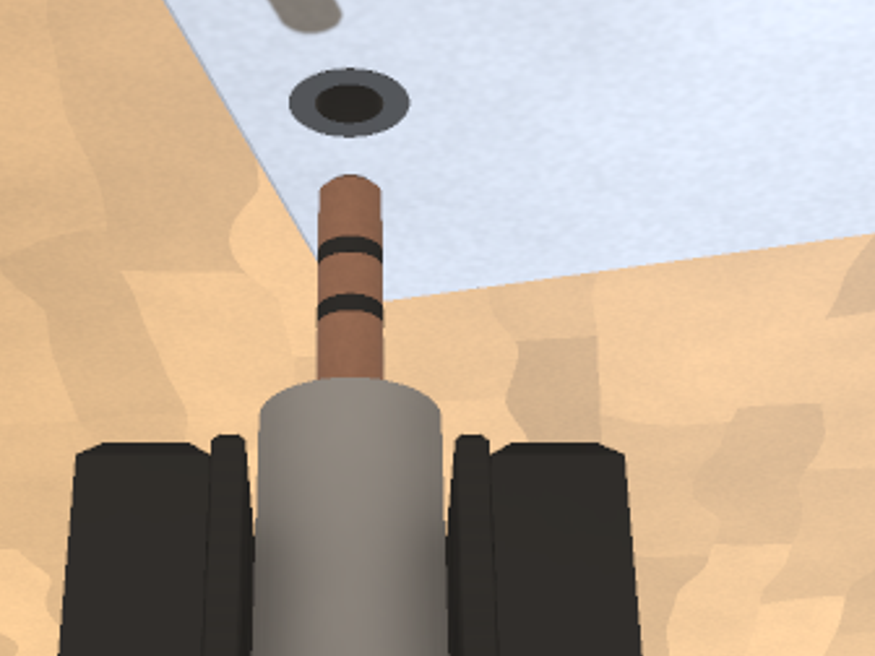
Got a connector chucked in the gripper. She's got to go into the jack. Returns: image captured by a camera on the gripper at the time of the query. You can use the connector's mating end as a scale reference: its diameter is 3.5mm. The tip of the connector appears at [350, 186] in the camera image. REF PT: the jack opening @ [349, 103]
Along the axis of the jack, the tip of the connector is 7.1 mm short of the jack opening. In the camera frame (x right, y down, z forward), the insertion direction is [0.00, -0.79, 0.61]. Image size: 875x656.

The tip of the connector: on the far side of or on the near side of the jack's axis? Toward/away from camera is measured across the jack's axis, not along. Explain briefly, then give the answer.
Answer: Leading end at [350, 186], jack at [349, 103]
Gap along the axis ≈ 7.1 mm
Pushed straight in, it lands at [350, 80]
Its miss has a component of 22.4 px to the near side
Scale that way ≈ 9.85 px/mm
Offset = 22.4 / 9.85 = 2.3 mm
Answer: Near side
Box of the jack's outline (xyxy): [314, 83, 383, 122]
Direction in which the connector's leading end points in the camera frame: [0.00, -0.79, 0.61]
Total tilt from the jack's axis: 0°
